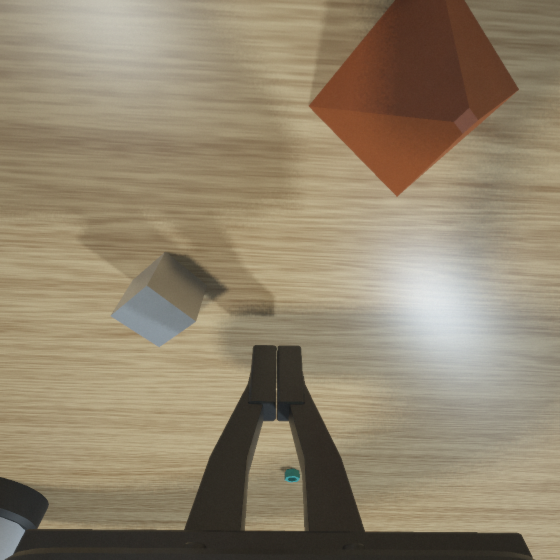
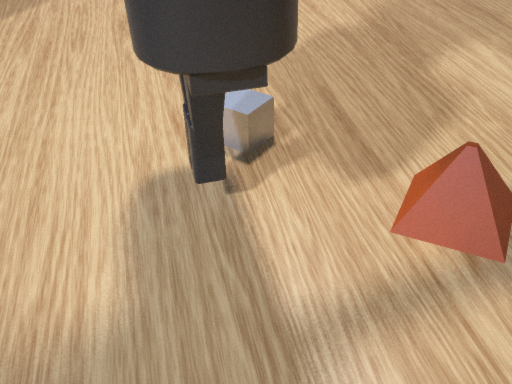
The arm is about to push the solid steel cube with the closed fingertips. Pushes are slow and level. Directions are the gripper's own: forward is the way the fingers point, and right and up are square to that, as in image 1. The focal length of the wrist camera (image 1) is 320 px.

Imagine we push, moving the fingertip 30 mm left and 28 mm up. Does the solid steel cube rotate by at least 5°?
Yes

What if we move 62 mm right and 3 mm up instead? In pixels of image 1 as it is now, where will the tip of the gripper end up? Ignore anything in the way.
(429, 352)
